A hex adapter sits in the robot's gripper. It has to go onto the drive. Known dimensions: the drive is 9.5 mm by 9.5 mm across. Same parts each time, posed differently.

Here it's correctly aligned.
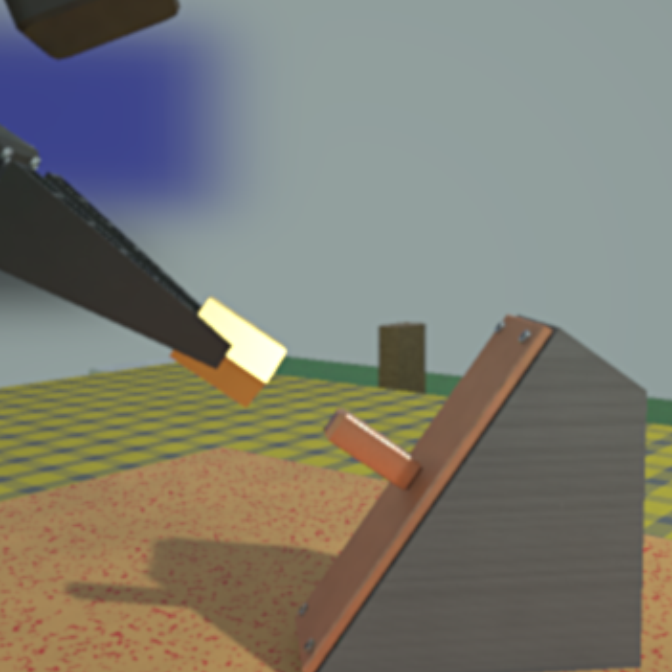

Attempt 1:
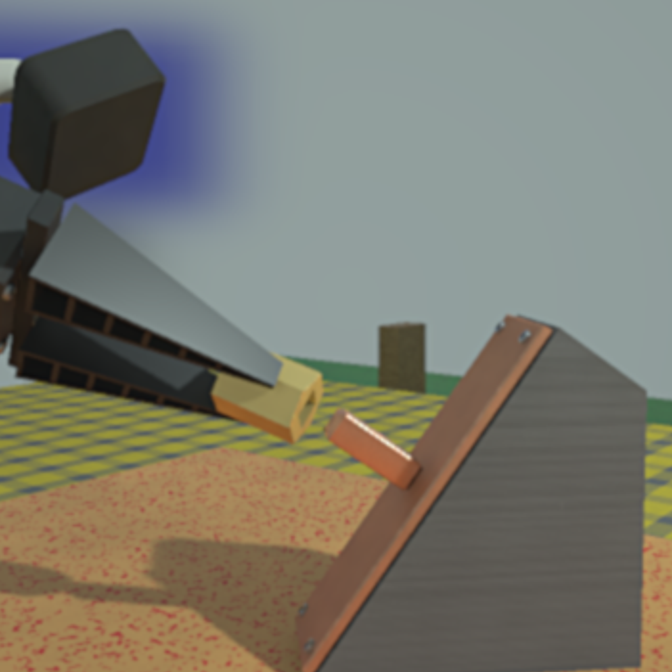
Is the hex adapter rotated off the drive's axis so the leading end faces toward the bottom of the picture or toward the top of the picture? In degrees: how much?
10° up
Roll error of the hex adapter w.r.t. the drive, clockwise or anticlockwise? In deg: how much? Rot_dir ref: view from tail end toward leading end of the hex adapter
28° anticlockwise
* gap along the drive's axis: 7 mm
